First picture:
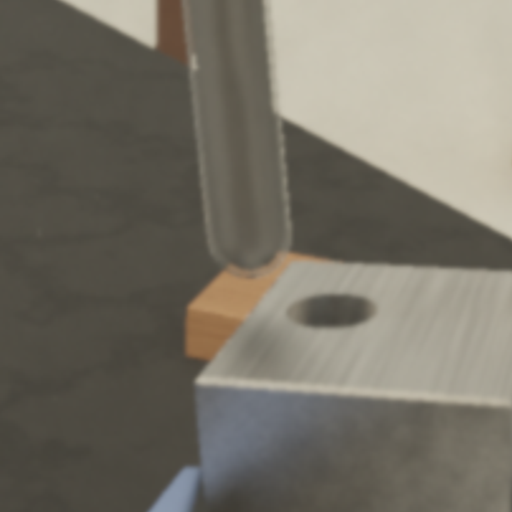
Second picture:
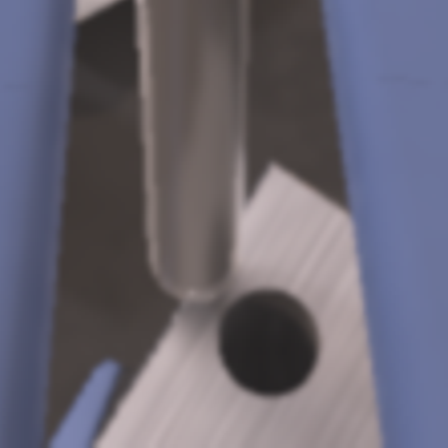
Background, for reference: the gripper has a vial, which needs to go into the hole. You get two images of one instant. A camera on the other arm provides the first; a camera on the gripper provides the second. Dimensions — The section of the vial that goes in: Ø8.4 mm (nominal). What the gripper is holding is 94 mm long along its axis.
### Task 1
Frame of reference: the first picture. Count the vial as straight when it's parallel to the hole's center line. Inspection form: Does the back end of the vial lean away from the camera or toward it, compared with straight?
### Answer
The back end leans 8.2° away from the camera.
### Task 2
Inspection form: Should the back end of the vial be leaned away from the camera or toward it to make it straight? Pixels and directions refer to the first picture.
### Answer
The back end should be leaned 8.2° toward the camera.
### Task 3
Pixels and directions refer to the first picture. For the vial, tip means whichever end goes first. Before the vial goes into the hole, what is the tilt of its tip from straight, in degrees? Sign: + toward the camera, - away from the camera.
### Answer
+8.2°
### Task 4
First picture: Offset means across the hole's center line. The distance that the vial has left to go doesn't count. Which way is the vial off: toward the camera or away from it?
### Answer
Away from the camera, 3 mm.
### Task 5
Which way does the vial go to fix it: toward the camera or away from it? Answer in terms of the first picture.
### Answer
Toward the camera, 3 mm.
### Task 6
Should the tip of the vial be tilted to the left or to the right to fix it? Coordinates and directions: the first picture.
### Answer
The tip should be tilted to the left.
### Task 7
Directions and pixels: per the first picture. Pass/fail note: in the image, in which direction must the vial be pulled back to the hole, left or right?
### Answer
Right
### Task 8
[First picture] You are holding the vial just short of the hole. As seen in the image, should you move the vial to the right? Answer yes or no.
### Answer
Yes
